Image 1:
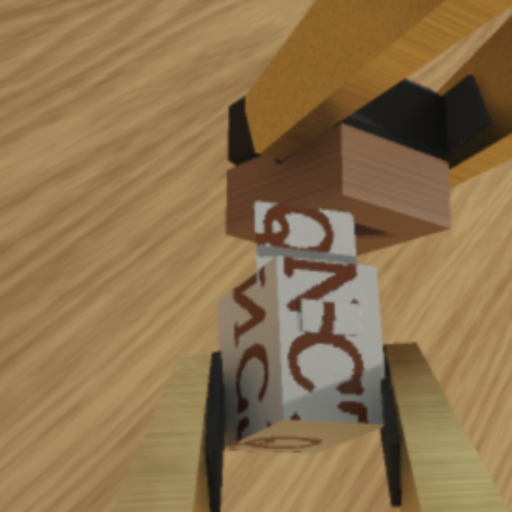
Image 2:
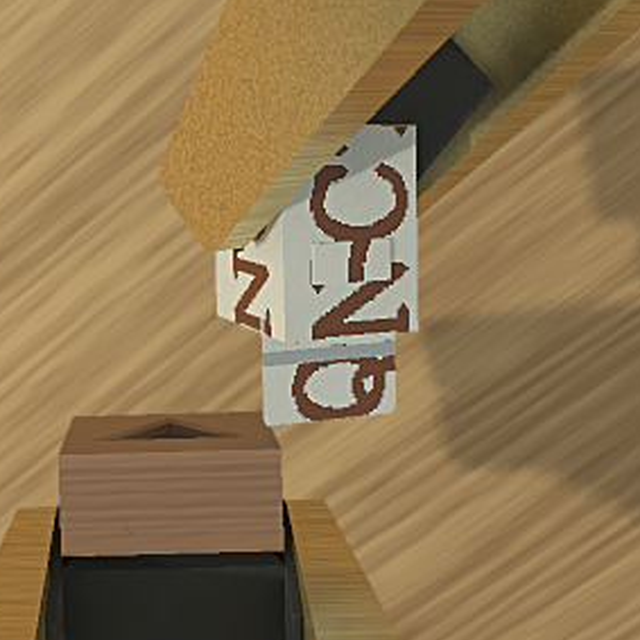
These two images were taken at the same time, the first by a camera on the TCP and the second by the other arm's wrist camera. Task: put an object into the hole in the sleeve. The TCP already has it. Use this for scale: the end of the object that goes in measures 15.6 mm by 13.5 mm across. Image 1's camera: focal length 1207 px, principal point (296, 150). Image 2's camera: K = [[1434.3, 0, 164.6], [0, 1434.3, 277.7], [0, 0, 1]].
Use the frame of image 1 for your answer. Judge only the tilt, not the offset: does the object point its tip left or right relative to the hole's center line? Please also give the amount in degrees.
Left, 3°
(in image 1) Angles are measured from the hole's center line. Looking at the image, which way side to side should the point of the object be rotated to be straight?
Right
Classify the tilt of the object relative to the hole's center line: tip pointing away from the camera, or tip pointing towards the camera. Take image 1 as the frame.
Away
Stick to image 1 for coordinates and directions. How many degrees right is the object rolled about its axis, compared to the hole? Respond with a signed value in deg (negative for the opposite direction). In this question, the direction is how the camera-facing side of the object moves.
-17
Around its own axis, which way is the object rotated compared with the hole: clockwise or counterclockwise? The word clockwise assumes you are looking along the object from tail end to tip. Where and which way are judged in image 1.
Counterclockwise
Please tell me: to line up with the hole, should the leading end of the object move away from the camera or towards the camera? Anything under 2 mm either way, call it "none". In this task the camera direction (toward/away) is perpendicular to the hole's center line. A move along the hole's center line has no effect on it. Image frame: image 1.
Away
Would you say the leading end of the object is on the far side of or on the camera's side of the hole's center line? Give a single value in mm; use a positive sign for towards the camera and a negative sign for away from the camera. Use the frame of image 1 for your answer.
16
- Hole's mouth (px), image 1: (337, 231)
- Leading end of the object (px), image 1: (291, 217)
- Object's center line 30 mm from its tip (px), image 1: (301, 426)
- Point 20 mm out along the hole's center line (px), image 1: (338, 357)
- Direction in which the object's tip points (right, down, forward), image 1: [-0.05, -0.91, 0.40]
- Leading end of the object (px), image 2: (314, 411)
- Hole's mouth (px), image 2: (169, 431)
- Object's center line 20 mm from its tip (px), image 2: (310, 233)
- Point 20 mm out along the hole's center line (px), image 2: (164, 260)
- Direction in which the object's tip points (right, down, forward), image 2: [0.03, 0.99, 0.13]
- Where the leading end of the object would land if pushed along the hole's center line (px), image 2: (315, 437)
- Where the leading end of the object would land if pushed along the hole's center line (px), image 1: (291, 198)
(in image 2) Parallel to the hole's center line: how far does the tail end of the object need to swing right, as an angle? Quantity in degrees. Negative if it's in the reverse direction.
0
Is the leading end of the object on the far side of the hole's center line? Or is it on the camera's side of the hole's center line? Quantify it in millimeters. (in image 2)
Camera's side, 6 mm
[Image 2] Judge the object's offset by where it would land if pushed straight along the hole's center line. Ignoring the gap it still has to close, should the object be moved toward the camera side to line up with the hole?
No
